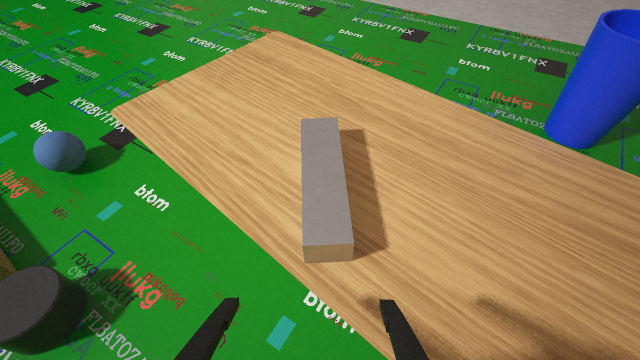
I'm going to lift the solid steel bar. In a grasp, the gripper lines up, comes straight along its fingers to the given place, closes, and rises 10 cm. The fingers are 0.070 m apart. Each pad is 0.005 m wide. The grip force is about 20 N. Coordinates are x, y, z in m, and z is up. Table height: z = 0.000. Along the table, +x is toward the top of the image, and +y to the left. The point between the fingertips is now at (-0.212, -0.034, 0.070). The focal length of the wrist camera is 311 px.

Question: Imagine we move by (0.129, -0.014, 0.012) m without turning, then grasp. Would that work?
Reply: No

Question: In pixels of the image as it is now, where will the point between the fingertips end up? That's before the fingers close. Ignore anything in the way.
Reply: (330, 119)

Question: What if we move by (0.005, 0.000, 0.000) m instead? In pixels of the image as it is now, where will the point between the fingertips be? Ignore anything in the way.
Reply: (309, 293)

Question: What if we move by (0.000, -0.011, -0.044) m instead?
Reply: (329, 327)

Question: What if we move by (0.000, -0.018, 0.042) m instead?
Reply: (350, 264)
